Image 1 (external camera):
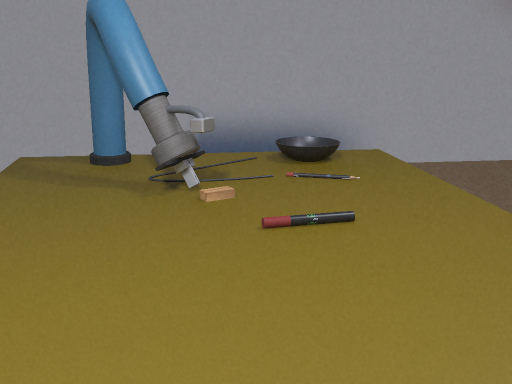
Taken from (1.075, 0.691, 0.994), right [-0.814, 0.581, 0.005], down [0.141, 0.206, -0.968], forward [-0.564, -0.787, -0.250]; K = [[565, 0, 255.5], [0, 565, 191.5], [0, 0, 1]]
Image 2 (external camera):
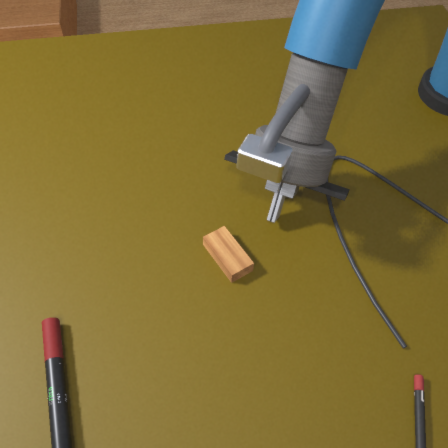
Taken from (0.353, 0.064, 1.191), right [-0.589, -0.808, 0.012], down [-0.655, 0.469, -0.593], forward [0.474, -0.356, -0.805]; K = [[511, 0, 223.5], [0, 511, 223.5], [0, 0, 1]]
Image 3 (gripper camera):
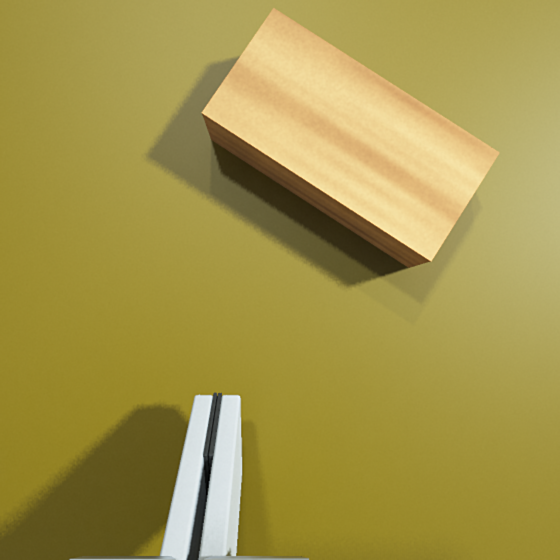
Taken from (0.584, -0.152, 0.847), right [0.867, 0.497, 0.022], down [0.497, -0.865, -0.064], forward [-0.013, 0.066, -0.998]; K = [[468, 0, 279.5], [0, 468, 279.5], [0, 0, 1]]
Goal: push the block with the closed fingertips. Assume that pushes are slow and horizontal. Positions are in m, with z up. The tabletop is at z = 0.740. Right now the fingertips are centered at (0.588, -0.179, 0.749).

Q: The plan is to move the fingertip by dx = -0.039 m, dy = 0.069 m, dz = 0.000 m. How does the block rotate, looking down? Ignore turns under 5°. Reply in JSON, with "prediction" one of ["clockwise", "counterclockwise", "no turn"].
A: {"prediction": "clockwise"}
